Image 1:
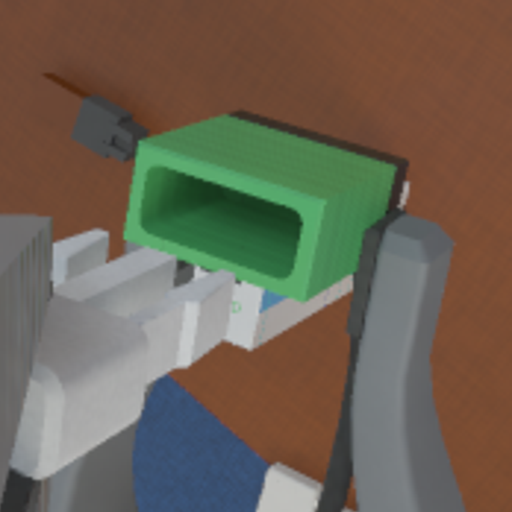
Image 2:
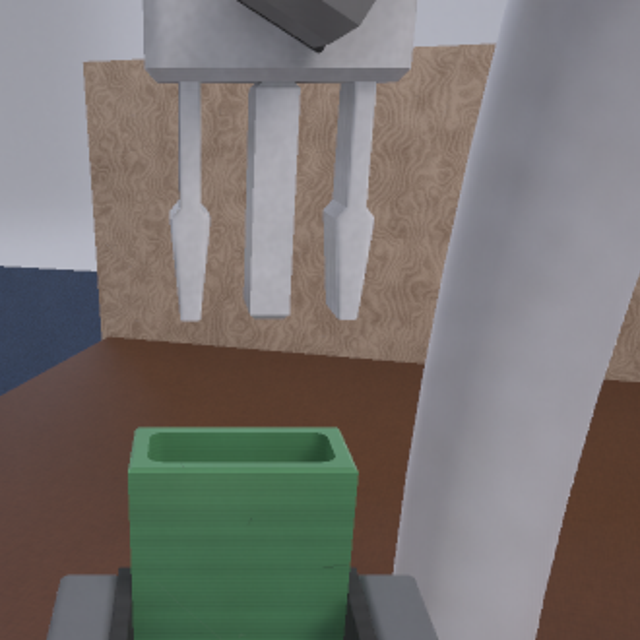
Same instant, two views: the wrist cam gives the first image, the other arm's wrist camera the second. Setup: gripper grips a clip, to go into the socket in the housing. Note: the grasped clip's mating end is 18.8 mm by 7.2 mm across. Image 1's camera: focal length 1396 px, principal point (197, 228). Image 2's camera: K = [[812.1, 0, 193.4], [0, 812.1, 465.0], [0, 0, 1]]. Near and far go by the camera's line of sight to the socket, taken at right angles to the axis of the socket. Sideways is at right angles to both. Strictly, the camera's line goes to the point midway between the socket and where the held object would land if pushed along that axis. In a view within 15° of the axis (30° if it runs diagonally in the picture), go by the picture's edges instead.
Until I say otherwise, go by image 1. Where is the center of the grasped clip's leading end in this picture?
(159, 282)
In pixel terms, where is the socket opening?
(218, 221)
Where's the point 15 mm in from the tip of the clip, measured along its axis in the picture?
(78, 321)
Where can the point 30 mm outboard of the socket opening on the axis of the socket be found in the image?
(69, 287)
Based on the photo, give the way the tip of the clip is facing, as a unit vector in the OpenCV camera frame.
[0.48, -0.21, 0.85]
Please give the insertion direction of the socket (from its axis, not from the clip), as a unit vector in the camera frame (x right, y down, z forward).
[0.48, -0.21, 0.85]
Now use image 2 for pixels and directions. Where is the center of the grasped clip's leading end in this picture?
(265, 311)
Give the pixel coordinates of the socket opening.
(240, 446)
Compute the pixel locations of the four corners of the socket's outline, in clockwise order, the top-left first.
(150, 432), (325, 432), (337, 462), (146, 462)
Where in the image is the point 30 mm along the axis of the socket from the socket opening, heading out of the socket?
(247, 155)
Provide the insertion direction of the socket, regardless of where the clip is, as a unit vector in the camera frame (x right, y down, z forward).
[0.00, 0.91, 0.41]
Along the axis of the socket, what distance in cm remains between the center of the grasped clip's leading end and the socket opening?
1.57 cm
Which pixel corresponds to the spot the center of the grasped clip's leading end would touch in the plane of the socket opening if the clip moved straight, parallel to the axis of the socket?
(260, 456)
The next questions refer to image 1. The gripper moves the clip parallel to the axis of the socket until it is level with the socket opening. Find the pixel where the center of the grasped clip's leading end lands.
(229, 248)
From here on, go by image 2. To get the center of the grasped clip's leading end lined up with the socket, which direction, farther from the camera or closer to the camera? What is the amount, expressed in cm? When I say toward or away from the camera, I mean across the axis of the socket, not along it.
0.26 cm farther
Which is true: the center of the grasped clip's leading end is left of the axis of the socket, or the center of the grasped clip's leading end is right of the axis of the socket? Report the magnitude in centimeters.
0.22 cm right
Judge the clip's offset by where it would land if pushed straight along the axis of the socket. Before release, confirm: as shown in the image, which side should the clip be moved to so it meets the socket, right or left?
Left
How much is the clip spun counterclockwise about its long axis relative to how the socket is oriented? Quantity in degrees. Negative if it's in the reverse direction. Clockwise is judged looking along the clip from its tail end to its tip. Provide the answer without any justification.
+1.7
